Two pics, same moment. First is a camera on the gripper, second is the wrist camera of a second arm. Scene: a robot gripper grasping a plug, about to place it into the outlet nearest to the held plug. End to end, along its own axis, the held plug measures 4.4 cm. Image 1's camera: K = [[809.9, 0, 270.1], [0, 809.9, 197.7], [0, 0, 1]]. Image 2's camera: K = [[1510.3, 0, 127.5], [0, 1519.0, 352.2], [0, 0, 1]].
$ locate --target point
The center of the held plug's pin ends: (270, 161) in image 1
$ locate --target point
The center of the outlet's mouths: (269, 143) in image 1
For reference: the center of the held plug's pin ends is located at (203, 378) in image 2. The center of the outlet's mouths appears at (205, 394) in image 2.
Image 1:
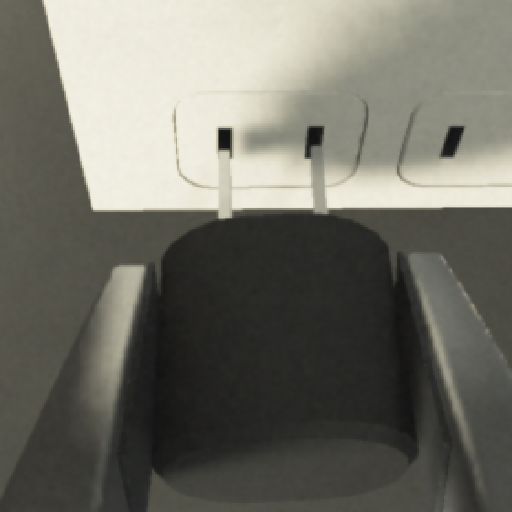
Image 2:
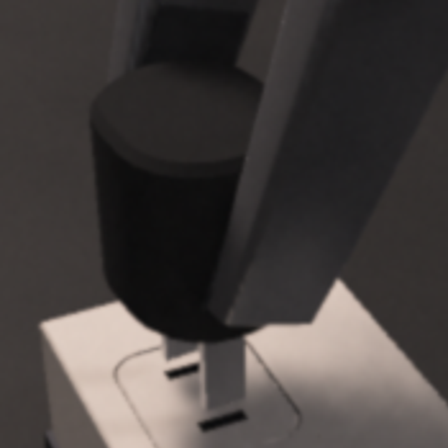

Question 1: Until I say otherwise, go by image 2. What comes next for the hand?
Turn the plug 4° clockwise, as seen from its tail end. Then guide it straight in.
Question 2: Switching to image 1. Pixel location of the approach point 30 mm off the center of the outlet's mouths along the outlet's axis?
(279, 334)
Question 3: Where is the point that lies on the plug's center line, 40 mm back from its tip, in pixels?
(284, 441)
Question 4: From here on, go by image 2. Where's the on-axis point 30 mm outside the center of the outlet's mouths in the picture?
(198, 219)
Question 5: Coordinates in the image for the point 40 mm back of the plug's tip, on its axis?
(193, 132)
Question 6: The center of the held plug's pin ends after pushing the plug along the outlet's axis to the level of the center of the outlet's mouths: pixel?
(204, 395)
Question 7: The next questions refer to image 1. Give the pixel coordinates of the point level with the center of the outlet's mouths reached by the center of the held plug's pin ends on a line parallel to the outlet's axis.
(269, 143)
